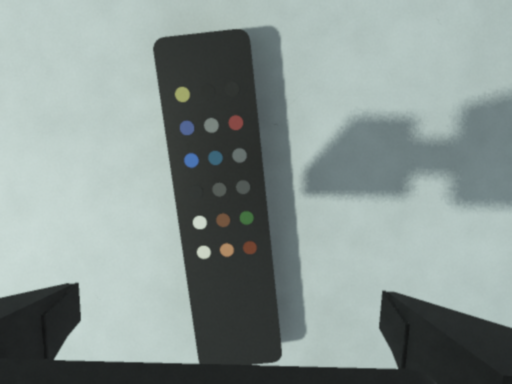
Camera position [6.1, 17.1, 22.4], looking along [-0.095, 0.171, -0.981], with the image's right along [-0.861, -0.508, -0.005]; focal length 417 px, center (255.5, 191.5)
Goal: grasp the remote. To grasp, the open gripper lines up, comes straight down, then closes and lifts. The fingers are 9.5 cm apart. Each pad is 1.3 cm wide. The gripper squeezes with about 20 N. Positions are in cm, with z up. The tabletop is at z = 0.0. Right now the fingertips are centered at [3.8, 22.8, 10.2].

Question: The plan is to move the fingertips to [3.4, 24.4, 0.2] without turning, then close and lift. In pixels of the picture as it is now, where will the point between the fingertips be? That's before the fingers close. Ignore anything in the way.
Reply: [233, 248]

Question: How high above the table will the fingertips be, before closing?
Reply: 0.2 cm

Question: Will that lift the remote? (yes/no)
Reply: yes
